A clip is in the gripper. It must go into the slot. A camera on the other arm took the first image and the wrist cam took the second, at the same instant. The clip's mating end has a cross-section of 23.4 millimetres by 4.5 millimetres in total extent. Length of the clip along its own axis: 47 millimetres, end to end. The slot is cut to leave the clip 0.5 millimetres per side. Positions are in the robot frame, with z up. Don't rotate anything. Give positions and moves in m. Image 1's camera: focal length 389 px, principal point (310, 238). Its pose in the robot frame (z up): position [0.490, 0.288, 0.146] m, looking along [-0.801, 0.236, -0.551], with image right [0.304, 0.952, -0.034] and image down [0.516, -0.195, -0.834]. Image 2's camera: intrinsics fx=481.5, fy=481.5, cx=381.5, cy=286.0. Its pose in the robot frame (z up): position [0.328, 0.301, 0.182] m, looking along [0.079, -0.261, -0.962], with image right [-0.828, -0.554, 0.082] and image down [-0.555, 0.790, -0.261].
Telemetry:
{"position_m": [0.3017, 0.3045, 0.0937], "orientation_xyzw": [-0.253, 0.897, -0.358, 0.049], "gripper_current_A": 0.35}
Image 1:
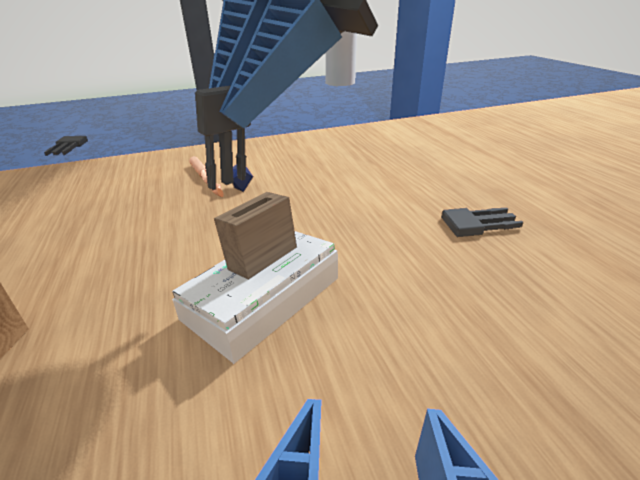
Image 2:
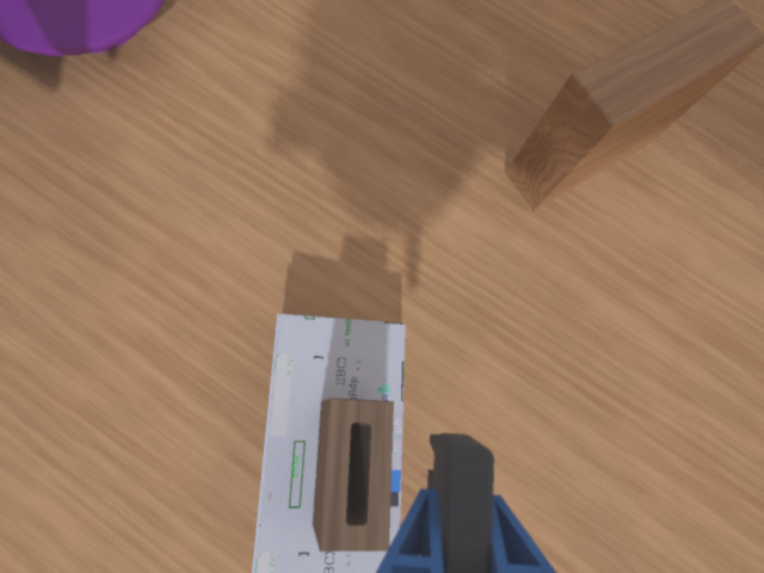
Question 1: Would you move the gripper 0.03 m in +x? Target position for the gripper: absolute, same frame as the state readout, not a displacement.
[0.3317, 0.3045, 0.0937]
